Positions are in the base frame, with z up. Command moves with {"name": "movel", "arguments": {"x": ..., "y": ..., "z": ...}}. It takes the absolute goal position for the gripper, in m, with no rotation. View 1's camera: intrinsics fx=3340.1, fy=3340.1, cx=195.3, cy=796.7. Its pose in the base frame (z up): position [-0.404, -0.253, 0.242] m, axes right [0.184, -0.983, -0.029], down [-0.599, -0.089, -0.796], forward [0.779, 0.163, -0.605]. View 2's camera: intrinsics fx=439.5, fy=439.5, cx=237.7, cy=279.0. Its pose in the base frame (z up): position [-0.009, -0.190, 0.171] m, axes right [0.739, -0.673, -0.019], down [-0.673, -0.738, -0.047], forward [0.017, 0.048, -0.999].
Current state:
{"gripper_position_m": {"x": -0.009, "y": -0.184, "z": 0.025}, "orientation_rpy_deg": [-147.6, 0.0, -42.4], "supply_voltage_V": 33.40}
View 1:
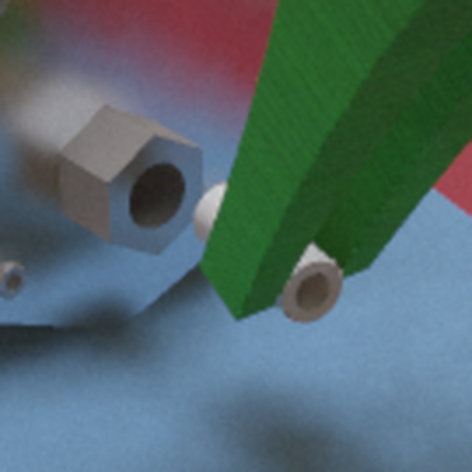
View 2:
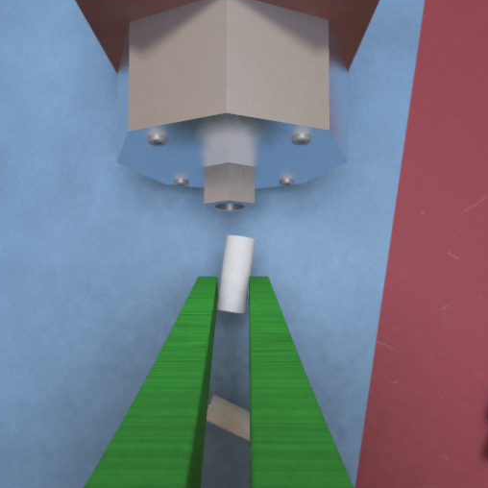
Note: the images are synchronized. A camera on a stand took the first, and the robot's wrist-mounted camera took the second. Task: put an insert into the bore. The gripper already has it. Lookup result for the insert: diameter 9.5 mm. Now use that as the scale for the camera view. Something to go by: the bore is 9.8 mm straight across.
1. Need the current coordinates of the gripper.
{"x": -0.009, "y": -0.184, "z": 0.025}
